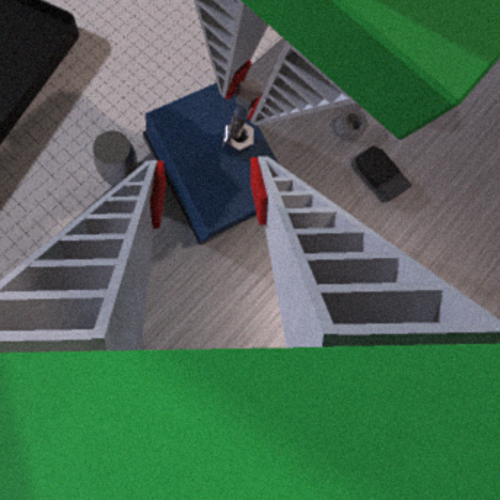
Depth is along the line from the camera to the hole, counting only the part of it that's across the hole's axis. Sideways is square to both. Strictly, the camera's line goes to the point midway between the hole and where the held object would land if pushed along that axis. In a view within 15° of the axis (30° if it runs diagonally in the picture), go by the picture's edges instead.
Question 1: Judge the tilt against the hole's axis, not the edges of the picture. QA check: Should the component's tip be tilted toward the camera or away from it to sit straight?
The tip should be tilted 2° away from the camera.
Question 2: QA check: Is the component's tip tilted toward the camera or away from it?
The tip is tilted 2° toward the camera.
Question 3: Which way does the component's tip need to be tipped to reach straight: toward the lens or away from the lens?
Away from the lens, by 2°.
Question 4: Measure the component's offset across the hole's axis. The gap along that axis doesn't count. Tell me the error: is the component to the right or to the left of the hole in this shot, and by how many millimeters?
To the left, 4 millimeters
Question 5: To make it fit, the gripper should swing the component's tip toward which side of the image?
Left
